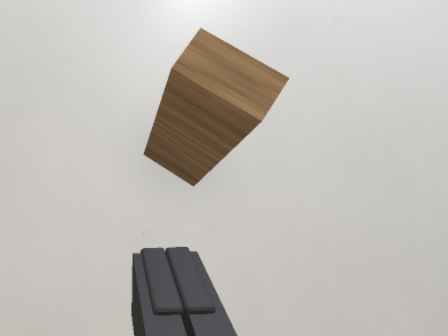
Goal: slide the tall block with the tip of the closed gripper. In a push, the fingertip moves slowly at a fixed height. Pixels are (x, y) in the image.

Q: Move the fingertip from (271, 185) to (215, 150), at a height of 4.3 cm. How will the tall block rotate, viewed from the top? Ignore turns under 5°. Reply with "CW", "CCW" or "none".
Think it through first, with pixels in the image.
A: In the image, it goes mostly left.
The center of mass is at (196, 126). Projected to the push's height, it's at (190, 135).
The push's line passes through the center of mass.
Pushing left, through the center of mass, slides it with almost no turn.
Answer: none
